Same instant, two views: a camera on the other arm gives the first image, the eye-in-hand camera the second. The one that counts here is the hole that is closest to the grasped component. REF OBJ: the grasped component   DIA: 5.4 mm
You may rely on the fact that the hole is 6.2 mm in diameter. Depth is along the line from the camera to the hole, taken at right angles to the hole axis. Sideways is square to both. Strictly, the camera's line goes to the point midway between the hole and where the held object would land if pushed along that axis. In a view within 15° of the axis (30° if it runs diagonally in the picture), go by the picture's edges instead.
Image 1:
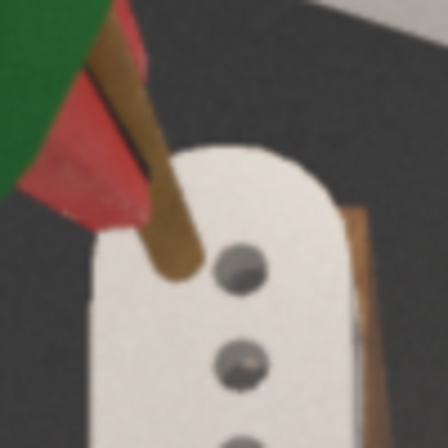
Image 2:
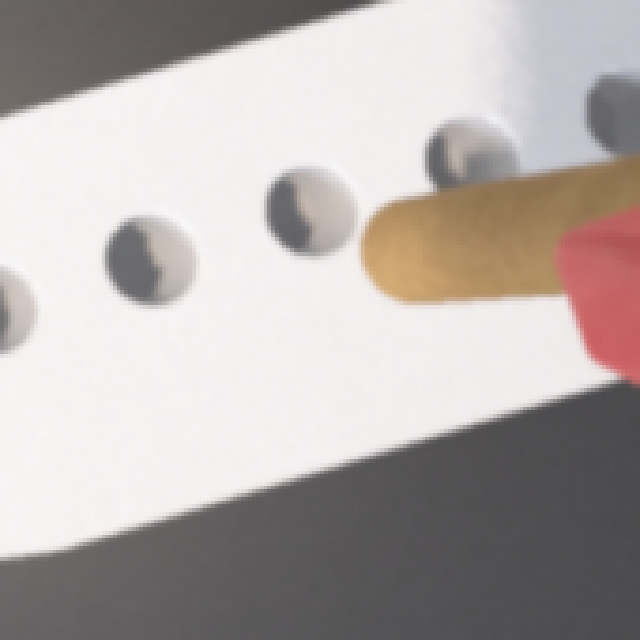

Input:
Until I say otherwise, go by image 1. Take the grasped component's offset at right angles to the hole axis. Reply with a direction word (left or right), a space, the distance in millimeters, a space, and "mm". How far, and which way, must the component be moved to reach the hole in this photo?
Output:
right 2.3 mm
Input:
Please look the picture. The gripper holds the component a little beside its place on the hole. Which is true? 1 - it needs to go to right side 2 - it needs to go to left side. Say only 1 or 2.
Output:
1
